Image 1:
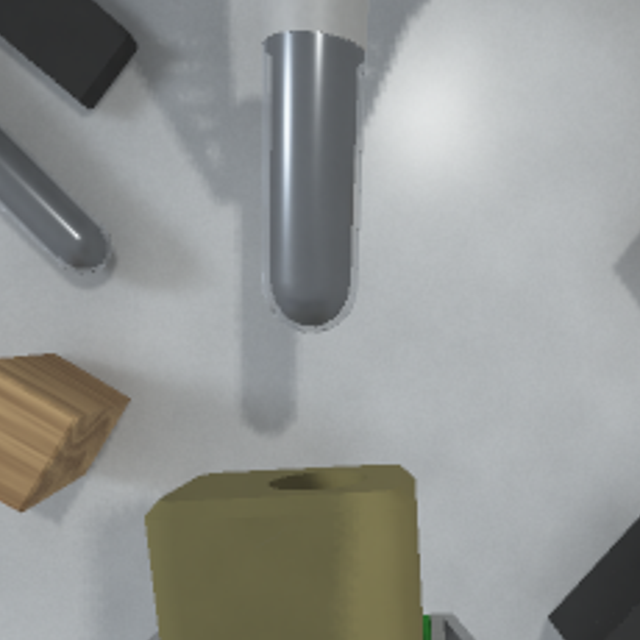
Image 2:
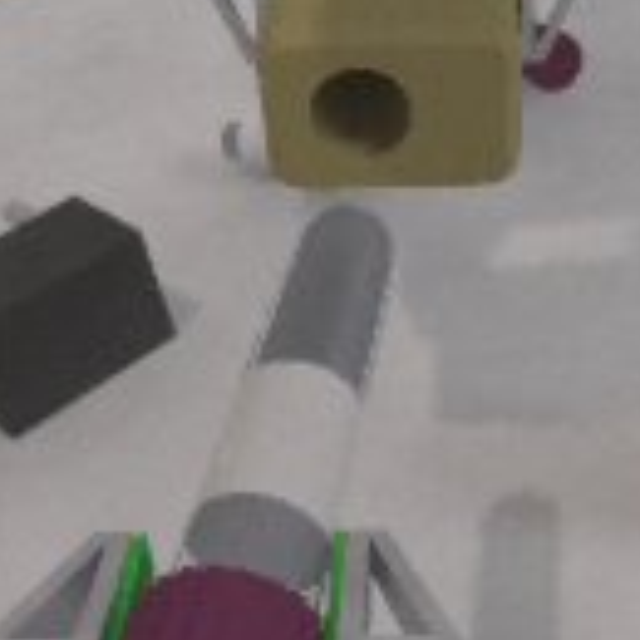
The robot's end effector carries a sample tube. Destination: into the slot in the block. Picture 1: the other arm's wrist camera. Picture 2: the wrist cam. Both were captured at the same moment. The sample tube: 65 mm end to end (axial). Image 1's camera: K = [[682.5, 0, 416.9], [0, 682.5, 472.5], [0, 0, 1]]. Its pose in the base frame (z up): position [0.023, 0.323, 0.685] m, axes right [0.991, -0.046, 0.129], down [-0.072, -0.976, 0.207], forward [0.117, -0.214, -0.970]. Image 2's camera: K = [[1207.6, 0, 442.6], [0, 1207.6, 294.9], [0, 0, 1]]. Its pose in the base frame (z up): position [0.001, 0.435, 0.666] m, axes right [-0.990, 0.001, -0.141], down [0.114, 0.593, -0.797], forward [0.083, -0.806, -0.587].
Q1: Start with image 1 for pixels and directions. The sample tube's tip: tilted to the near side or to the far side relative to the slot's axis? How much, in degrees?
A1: 4 degrees to the far side

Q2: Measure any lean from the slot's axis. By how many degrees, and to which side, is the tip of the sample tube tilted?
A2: 6° to the left

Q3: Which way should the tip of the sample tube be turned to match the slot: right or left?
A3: Right

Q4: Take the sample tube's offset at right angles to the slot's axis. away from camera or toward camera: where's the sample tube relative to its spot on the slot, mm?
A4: away from camera, 2.9 mm
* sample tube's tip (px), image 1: (309, 332)
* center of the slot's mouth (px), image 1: (318, 480)
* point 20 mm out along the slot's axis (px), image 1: (305, 320)
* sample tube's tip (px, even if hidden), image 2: (355, 221)
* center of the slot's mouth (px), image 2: (360, 113)
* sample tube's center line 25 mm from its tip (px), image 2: (313, 362)
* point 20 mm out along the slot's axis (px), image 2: (352, 206)
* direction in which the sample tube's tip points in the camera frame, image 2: [0.10, -0.58, 0.81]
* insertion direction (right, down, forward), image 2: [-0.01, -0.62, 0.78]
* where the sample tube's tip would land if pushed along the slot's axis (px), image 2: (363, 134)
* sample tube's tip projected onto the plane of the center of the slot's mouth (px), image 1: (320, 476)

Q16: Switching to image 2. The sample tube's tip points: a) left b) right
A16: b

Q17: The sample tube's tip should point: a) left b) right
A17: a
